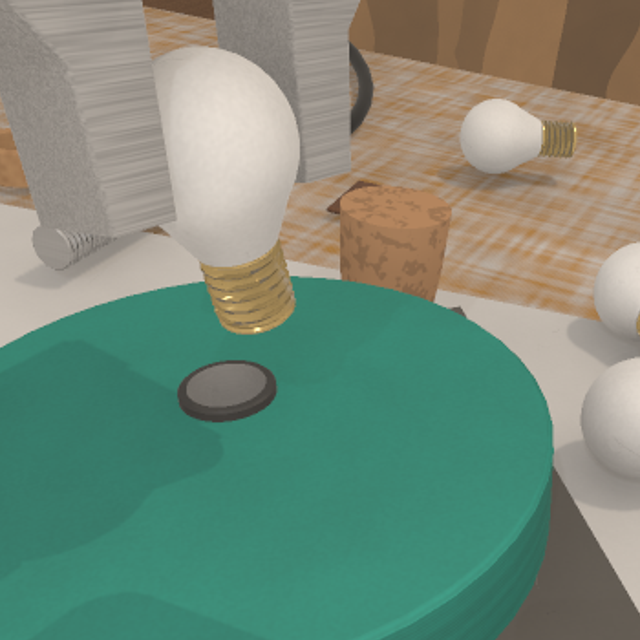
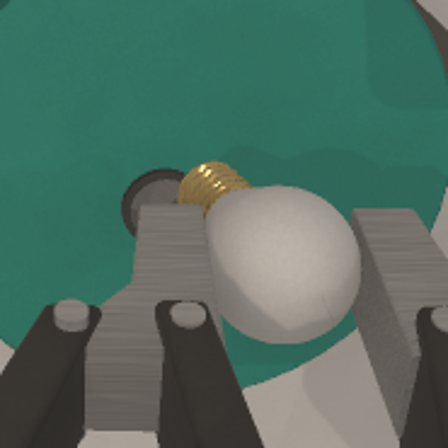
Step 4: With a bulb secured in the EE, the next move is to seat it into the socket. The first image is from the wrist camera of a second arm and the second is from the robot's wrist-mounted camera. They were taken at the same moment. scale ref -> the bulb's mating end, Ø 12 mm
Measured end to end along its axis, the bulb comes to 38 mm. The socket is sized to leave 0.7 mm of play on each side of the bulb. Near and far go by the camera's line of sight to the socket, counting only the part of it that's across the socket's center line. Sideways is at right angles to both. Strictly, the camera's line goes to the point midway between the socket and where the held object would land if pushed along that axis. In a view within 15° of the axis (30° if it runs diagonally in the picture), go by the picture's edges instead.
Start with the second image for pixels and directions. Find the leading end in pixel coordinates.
(206, 190)
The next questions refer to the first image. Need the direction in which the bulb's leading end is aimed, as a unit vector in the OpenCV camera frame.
[0.15, 0.70, 0.70]
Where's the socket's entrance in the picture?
(226, 384)
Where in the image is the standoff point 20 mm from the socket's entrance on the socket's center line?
(206, 276)
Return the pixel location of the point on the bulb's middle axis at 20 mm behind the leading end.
(220, 190)
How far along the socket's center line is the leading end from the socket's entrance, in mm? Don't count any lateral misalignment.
19.1 mm
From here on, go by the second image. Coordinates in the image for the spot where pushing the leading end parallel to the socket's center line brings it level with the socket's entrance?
(181, 147)
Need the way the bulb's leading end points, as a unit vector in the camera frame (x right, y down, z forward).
[-0.29, -0.33, 0.90]
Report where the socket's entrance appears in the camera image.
(163, 210)
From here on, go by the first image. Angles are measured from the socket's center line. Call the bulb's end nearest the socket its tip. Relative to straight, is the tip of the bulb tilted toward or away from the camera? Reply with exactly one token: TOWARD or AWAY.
AWAY
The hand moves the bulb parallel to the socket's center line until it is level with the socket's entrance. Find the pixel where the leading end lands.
(273, 418)
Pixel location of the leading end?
(257, 311)
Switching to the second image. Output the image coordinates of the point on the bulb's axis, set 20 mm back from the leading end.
(260, 244)
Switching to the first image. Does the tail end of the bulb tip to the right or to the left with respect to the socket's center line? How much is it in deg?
left, 7.4°
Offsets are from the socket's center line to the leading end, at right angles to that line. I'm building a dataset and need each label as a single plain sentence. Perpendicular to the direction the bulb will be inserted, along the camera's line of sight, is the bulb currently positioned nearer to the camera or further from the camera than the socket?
It is positioned nearer to the camera.
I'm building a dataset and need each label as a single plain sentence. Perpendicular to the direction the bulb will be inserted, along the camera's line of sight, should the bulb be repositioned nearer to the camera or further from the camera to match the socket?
It should be repositioned further from the camera.
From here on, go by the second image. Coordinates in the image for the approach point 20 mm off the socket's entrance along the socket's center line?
(187, 260)
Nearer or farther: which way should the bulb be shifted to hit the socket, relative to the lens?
Farther
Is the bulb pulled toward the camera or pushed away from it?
pulled
